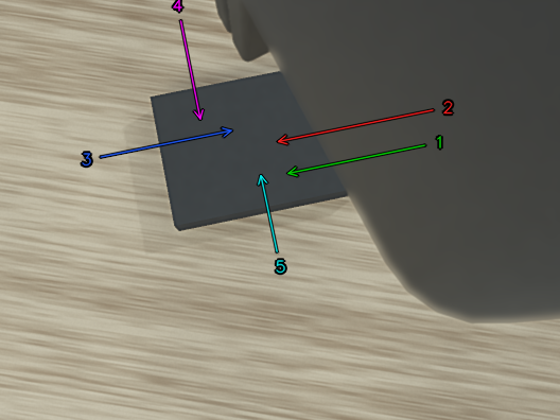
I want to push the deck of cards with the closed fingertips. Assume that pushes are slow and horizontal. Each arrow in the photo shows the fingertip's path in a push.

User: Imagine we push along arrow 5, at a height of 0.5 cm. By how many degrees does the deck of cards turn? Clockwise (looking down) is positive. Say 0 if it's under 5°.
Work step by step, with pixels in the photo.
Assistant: The push goes from (277, 252) to (260, 175).
In the photo, it goes mostly up.
The center of mass is at (255, 146).
The push's line passes through the center of mass.
Pushing up, through the center of mass, slides it with almost no turn.
Answer: 0
